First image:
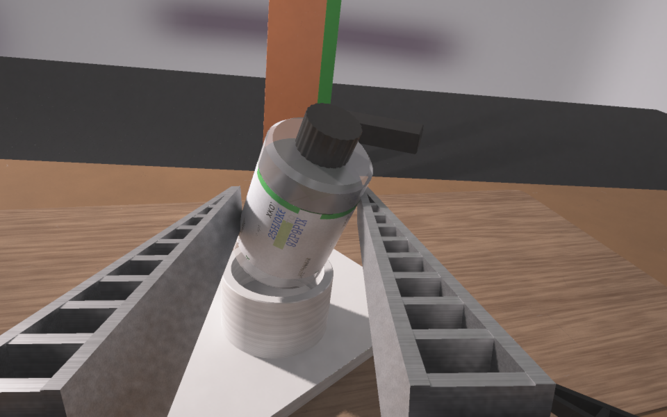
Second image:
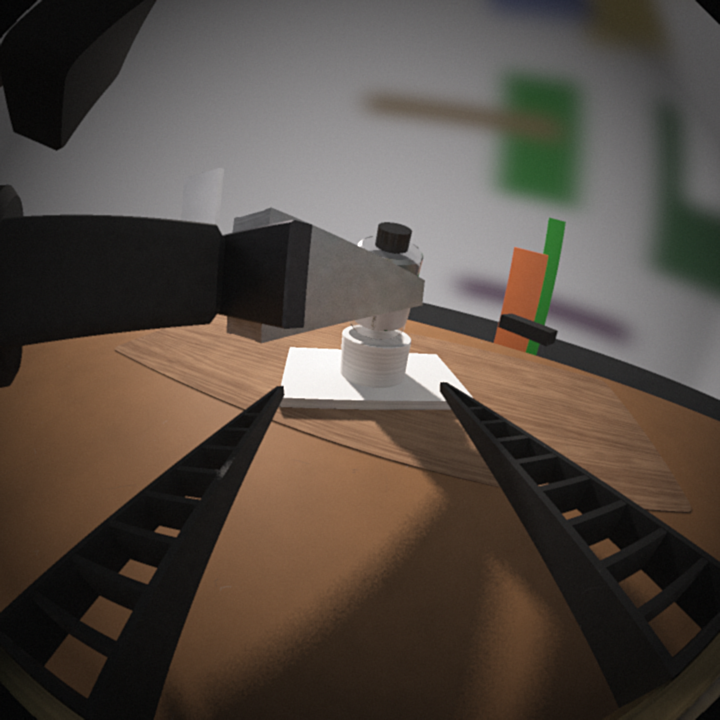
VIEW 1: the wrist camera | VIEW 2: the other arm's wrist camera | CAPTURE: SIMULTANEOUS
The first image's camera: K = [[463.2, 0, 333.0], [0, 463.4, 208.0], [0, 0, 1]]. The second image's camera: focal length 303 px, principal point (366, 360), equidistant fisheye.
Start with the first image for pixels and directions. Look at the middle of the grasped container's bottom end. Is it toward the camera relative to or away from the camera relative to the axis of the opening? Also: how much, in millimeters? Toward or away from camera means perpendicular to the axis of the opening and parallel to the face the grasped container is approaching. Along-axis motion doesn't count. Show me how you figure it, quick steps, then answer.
The first image: bottom at (278, 252), opening at (278, 267)
The second image: bottom at (376, 322), opening at (377, 334)
Let g be the gap along the axis, d the offset away from the first image's camera, and s the offset to the right in the first image
s ≈ -0.3 mm
In the first image it looks 6.2 mm out along the axis: 0.82 g + 0.57 d = 6.2
In the second image it looks -1.4 mm across the axis (right is positive): 0.48 d + 0.88 s = -1.4
Solving: g = 9.2 mm, d = -2.4 mm
Final answer: toward, 2.4 mm
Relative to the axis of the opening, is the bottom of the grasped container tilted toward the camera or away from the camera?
away
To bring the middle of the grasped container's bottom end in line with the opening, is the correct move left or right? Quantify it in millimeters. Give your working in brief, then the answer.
Bottom at (278, 252), opening at (278, 267)
Gap along the axis ≈ 9.2 mm
Pushed straight in, it lands at (277, 270)
Its miss has a component of 0.7 px left
Scale that way ≈ 2.33 px/mm
Offset = 0.7 / 2.33 = 0.3 mm
Final answer: right, 0.3 mm
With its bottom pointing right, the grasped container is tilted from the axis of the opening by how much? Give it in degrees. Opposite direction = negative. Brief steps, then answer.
Bottom at (278, 252)
50 mm back along its center line: (316, 164)
If it were straight, that would be at (285, 139)
The difference has a component of 30.6 px right
At about 2.77 px/mm, that's 30.6 / 2.77 = 11.0 mm
Its upper end leans asin(11.0 / 50) = 13° that way, so its bottom points left
Final answer: -13
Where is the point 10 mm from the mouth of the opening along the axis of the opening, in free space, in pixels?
(279, 248)
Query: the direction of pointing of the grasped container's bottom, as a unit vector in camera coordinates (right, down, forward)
[-0.34, 0.68, 0.65]
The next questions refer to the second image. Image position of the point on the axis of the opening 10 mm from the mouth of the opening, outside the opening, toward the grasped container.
(378, 321)
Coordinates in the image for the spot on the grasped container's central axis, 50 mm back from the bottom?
(389, 257)
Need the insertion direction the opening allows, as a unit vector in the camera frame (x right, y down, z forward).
[-0.11, 0.91, 0.39]
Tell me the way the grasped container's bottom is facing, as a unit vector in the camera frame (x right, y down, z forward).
[-0.13, 0.71, 0.70]
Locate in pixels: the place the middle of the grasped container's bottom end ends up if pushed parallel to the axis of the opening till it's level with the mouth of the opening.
(375, 335)
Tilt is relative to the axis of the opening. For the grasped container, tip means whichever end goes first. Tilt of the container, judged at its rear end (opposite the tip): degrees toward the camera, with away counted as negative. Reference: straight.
21°
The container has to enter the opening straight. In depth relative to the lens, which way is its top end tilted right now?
Toward the lens
